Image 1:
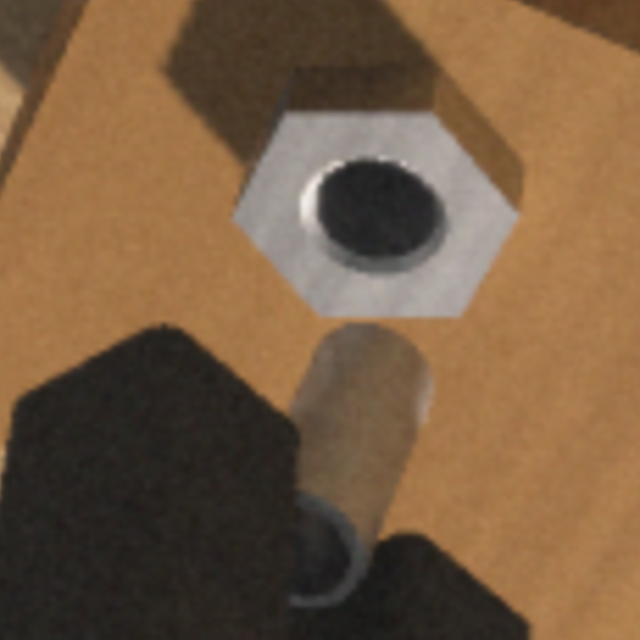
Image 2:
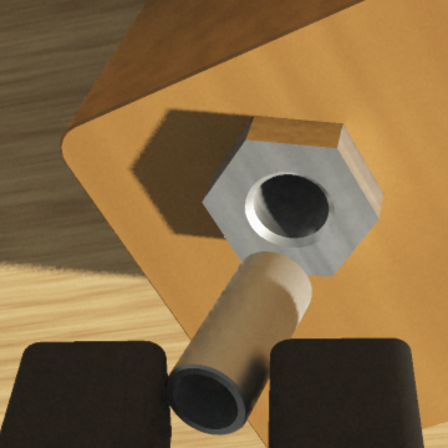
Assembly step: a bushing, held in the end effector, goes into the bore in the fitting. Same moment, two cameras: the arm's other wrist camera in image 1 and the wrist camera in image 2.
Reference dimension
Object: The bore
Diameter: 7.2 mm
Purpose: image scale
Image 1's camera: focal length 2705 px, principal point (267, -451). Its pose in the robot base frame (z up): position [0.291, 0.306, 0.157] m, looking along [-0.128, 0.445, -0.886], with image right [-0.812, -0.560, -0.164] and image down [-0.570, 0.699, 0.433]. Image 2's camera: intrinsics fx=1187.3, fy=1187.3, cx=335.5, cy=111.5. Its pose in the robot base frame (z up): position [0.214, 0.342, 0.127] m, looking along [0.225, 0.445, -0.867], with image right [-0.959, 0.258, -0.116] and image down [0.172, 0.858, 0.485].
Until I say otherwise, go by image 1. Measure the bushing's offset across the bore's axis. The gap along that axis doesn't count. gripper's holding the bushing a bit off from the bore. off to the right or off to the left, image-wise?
to the right

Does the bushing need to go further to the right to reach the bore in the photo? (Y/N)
N

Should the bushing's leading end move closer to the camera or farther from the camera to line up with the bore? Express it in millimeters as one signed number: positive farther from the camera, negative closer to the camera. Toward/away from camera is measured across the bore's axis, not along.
0.7

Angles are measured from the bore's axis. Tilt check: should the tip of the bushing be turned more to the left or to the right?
left

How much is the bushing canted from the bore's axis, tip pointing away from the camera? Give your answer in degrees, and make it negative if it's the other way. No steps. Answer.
7

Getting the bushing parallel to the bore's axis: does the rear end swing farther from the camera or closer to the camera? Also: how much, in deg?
7 deg farther
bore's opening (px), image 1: (373, 216)
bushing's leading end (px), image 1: (372, 377)
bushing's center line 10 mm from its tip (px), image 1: (322, 492)
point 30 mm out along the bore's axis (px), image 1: (292, 630)
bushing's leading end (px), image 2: (274, 284)
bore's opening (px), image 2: (290, 210)
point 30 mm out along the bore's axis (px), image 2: (227, 444)
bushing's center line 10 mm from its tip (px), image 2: (229, 361)
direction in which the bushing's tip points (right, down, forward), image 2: [0.30, -0.46, 0.83]
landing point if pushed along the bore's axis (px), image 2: (297, 197)
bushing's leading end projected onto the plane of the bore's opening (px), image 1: (402, 213)

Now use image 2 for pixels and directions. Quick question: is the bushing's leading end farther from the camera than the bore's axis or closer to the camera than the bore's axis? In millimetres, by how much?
1.7 mm closer

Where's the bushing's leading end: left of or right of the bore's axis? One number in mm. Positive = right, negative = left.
0.3
